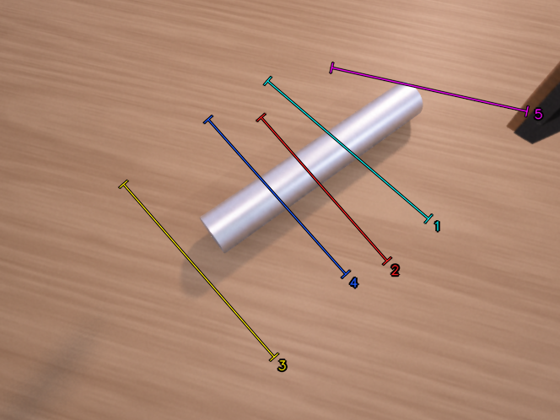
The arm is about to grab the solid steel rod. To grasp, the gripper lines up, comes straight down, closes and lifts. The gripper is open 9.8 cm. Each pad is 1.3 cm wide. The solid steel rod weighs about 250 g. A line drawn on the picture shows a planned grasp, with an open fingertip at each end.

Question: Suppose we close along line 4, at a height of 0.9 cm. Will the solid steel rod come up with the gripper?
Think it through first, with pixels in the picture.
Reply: Open fingertips: (208, 119) and (345, 274)
Way in: clear.
The fingers overlap it by 1.0 cm from their tips.
Width at the pads: 1.8 cm
Once gripped, the pads press on it about 5° from head-on.
Weight: about 250 g
Center of mass: (318, 161), 2.6 cm horizontally from the middle of where it's gripped
The pads can hold that.
Answer: Yes.
